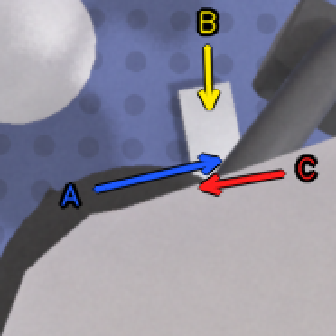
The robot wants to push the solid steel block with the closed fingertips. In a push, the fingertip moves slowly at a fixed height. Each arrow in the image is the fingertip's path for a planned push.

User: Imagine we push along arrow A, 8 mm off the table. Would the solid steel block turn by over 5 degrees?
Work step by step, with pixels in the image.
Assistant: The push goes from (96, 189) to (217, 161).
In the image, it goes mostly right.
The center of mass is at (211, 136).
The push's line passes below the center of mass.
Pushing right, below the center of mass, turns it counterclockwise.
Answer: Yes
